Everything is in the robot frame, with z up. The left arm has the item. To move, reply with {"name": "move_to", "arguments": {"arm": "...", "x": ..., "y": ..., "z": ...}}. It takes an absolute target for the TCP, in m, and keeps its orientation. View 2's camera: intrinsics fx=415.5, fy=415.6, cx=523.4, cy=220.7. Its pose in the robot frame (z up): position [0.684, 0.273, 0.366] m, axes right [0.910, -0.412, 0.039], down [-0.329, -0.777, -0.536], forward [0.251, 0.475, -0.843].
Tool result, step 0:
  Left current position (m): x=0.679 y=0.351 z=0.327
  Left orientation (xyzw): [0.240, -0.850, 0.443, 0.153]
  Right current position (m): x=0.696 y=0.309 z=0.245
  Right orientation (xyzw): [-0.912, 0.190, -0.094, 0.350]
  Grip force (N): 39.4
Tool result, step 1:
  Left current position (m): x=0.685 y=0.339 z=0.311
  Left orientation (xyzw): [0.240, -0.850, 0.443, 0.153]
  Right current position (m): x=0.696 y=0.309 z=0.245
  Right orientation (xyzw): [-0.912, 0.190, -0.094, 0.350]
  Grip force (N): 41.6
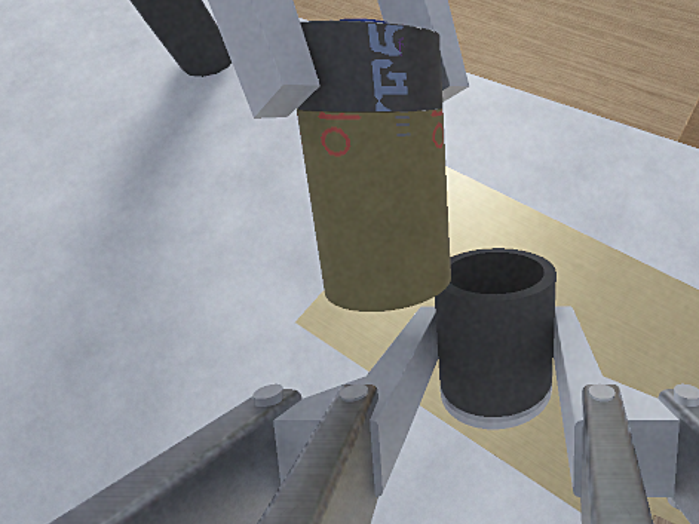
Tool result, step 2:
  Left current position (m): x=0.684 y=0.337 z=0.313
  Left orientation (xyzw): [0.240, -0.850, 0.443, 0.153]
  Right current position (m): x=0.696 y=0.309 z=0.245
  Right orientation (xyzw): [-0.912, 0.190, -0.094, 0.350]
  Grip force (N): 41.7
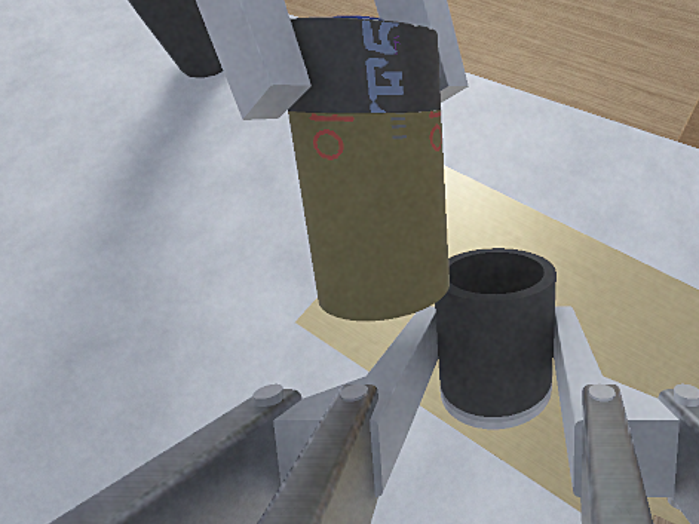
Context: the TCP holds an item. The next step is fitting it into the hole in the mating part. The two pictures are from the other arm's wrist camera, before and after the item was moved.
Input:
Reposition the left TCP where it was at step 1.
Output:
{"name": "move_to", "arguments": {"arm": "left", "x": 0.685, "y": 0.339, "z": 0.311}}
